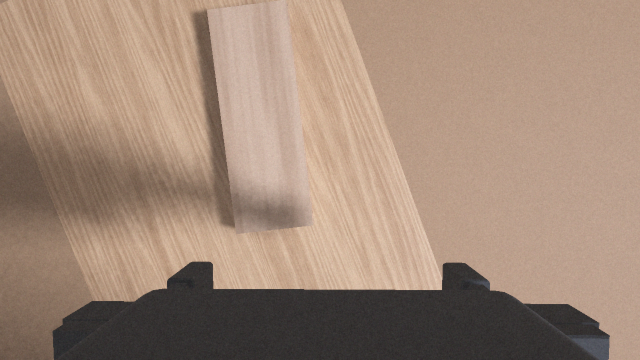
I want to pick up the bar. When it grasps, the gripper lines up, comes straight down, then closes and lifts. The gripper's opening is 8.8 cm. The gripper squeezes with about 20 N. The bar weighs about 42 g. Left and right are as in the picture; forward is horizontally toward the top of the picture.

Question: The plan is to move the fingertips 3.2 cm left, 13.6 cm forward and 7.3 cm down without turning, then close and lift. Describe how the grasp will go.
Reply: It's held firmly, and lifts cleanly.

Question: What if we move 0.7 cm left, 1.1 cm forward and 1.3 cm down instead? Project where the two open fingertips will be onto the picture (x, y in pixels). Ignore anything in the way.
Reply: [205, 250] and [414, 250]

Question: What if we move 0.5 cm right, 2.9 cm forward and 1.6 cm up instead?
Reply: [213, 220] and [474, 221]

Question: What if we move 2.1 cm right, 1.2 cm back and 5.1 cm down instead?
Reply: [283, 276] and [451, 276]
